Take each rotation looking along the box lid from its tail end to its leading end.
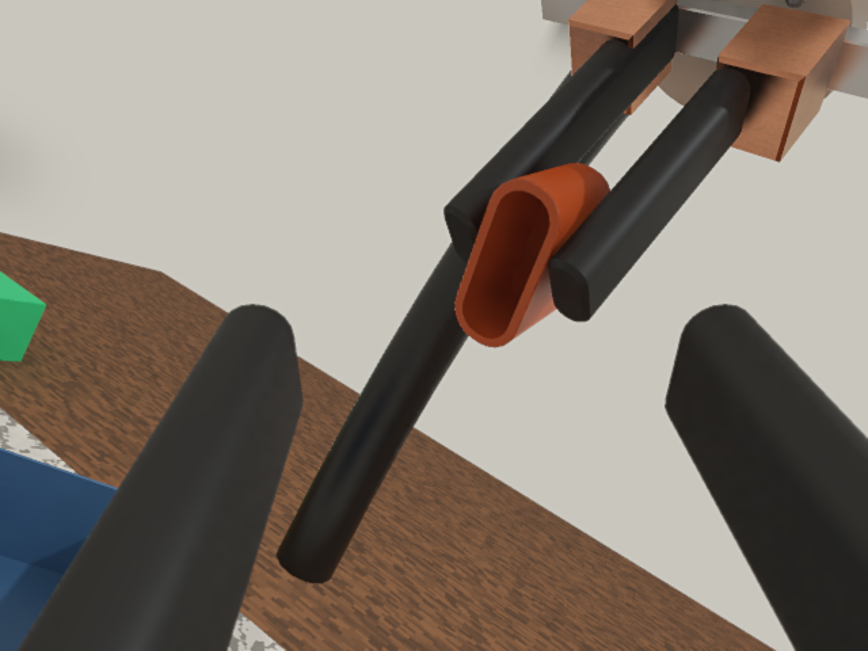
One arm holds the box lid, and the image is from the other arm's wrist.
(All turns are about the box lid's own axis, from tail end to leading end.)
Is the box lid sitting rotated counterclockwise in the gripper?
Yes

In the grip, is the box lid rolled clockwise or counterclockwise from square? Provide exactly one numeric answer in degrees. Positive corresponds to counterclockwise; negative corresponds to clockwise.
6
